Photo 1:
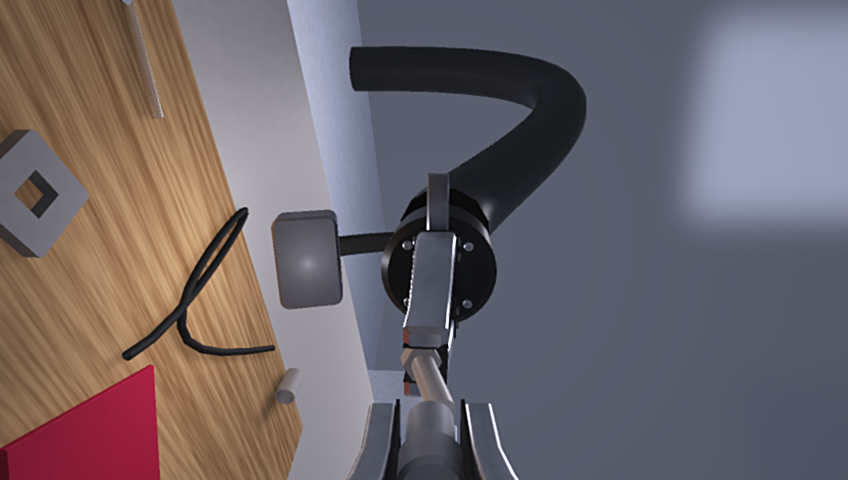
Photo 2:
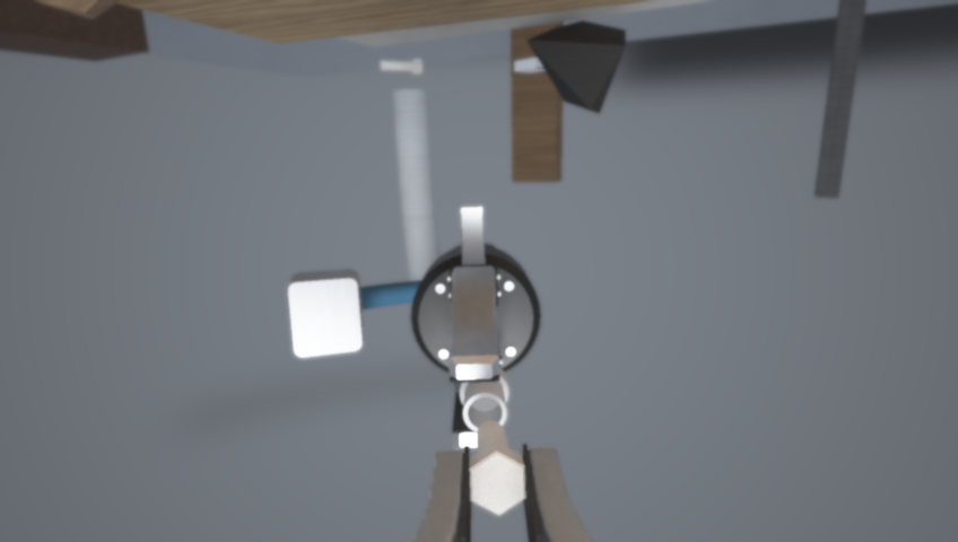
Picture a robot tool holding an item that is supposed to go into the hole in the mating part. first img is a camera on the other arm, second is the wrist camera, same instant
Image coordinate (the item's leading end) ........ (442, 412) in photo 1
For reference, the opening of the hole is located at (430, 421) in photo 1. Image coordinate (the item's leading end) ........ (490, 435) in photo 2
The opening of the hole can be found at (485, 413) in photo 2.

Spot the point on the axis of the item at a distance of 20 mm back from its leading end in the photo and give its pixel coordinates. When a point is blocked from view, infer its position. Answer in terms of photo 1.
(428, 377)

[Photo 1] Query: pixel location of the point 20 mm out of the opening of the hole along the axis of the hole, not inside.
(429, 381)

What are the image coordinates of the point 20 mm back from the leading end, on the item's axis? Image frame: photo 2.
(494, 458)

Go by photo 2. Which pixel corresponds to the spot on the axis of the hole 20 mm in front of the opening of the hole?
(486, 448)

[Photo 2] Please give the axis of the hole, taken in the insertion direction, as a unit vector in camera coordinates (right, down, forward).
[-0.01, -0.18, 0.98]

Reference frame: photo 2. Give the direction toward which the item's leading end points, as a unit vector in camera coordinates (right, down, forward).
[-0.02, 0.03, 1.00]

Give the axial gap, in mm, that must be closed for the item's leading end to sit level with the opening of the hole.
6 mm

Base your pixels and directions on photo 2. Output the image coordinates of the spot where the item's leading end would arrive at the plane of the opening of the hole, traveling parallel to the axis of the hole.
(490, 424)

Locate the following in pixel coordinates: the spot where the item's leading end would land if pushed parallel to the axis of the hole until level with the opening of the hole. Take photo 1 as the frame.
(443, 426)

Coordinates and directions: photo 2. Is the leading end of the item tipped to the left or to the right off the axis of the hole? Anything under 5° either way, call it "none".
none

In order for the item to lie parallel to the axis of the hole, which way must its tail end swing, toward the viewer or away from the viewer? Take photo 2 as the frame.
Away

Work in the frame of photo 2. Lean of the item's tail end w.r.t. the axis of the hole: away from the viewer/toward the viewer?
Toward

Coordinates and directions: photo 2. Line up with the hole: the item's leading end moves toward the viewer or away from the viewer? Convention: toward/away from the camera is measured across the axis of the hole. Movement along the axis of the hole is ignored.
Toward

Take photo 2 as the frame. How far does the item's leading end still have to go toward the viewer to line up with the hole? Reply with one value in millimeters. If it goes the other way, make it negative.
4
